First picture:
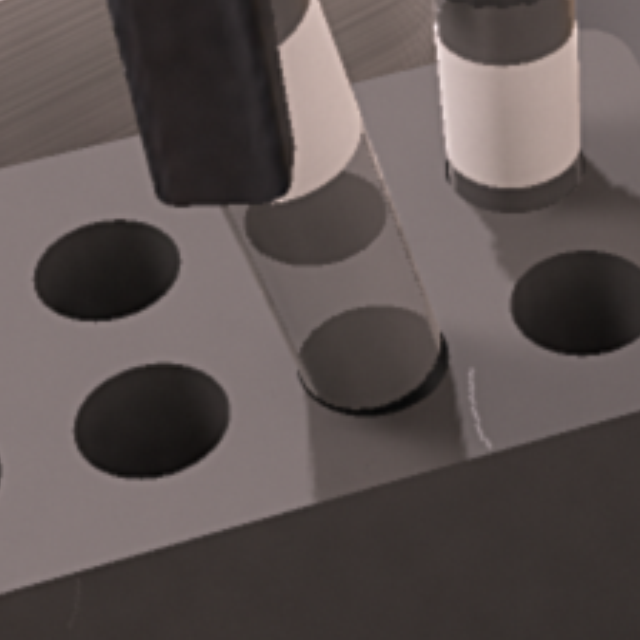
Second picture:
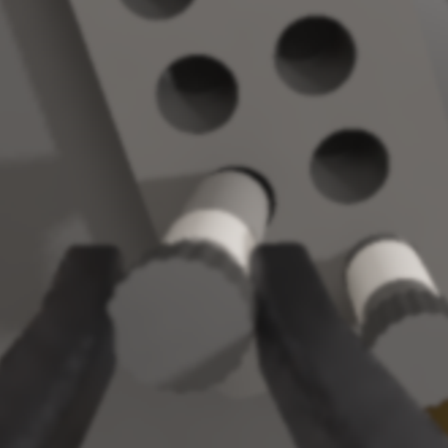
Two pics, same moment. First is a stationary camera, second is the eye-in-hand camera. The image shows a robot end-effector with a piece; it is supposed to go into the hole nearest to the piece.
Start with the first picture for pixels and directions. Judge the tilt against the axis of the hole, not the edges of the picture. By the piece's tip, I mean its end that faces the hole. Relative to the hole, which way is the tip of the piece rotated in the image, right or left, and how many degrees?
Right, 9 degrees
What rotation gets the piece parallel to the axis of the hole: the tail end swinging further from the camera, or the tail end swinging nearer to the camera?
Further
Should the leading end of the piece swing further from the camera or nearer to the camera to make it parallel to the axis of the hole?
Nearer
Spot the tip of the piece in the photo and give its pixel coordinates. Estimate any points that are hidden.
(371, 353)
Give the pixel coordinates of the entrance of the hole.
(373, 359)
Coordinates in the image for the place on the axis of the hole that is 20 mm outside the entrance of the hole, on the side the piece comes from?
(354, 223)
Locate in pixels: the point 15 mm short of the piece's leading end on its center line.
(335, 268)
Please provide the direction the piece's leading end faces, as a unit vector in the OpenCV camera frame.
[0.15, 0.57, 0.81]
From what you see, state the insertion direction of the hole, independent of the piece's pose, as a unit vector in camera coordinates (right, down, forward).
[0.01, 0.69, 0.72]
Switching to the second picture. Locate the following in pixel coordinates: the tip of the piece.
(229, 208)
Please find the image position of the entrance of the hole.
(235, 203)
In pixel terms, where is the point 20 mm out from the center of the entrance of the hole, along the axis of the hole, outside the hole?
(240, 242)
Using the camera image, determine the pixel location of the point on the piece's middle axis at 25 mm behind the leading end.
(215, 240)
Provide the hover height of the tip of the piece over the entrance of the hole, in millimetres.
2.4 mm
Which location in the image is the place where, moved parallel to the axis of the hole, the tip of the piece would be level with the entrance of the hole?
(228, 204)
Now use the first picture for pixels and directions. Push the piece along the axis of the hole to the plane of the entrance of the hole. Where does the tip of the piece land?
(373, 368)
